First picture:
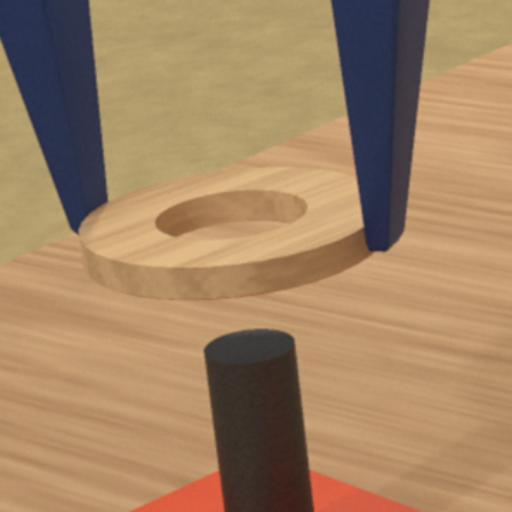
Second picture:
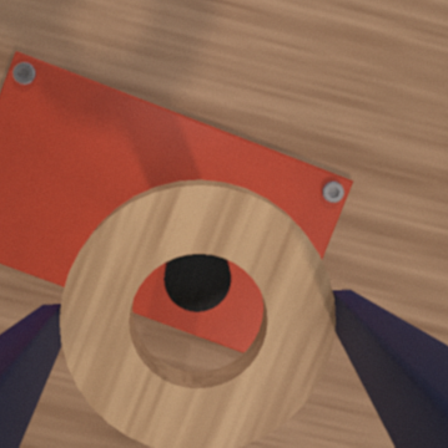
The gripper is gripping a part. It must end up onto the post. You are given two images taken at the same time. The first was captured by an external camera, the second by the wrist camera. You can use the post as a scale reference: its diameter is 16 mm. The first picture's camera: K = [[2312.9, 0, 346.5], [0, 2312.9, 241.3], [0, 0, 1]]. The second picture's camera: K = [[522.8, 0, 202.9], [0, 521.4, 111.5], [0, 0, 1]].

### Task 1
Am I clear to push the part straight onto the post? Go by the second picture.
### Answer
Yes. It's lined up and straight, so guide it straight on.
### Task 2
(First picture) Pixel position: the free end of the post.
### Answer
(249, 345)
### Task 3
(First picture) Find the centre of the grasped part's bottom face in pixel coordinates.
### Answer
(235, 246)
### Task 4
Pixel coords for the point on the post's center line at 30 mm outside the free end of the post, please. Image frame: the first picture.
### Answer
(229, 182)
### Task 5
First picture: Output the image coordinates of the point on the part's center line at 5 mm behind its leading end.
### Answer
(231, 218)
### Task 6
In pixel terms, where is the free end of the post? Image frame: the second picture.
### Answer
(197, 279)
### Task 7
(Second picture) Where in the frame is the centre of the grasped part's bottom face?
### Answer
(198, 308)
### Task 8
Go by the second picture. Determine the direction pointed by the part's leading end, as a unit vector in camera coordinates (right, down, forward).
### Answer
[-0.03, -0.05, 1.00]
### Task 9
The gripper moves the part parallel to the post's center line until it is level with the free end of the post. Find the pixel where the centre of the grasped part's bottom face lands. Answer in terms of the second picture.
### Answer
(196, 274)
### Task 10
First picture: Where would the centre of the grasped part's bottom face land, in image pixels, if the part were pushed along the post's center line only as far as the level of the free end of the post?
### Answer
(247, 348)
